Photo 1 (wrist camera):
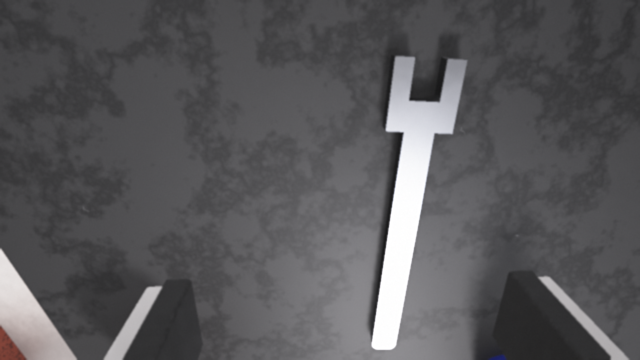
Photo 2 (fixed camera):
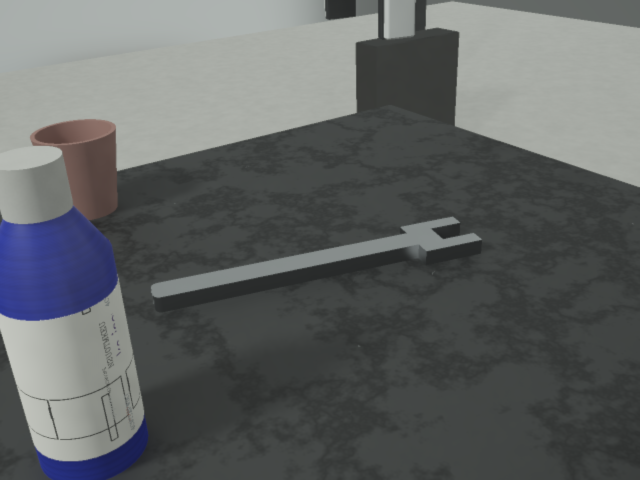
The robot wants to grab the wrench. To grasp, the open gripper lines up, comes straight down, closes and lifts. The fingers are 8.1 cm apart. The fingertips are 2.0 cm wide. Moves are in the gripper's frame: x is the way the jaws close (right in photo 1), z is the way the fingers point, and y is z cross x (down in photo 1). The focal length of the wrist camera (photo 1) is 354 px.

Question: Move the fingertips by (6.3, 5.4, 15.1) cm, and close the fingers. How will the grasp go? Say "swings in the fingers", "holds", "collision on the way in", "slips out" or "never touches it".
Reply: holds

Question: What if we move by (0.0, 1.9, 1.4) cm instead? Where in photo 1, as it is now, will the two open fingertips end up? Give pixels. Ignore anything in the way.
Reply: (218, 325) and (466, 318)

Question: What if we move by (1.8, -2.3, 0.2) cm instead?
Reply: (260, 235) and (582, 228)

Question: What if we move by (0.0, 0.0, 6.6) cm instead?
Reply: (240, 200) and (424, 197)

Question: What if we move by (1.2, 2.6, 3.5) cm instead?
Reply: (264, 296) and (471, 291)

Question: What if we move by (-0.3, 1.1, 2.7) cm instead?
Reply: (214, 280) and (444, 274)
